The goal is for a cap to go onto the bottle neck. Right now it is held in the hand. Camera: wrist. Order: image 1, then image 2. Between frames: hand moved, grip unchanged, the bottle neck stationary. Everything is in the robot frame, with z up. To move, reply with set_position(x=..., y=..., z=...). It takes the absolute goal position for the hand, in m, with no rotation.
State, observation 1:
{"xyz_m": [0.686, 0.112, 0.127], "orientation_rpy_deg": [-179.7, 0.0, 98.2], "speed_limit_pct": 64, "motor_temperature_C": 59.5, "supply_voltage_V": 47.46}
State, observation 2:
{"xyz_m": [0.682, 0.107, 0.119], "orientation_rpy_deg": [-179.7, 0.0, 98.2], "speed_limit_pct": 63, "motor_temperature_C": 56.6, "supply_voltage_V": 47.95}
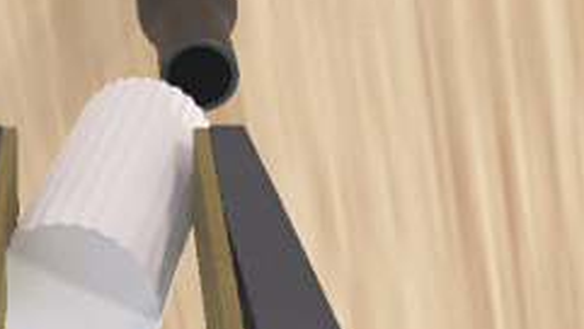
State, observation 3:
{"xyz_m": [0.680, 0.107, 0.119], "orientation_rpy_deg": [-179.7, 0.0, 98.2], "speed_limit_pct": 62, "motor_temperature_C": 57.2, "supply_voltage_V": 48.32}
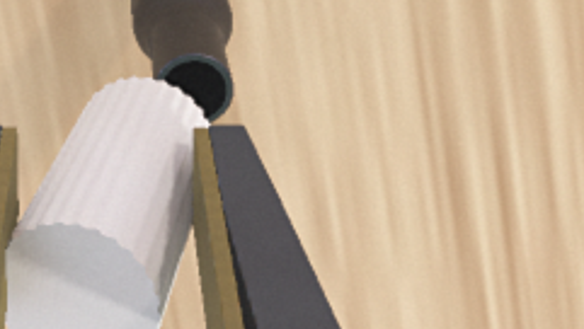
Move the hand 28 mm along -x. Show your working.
Now at [0.680, 0.107, 0.119]
Move by [-0.028, 0.000, 0.000]
x: 0.680 - 0.028 = 0.652
y: 0.107 + 0.000 = 0.107
z: 0.119 + 0.000 = 0.119
Final answer: set_position(x=0.652, y=0.107, z=0.119)
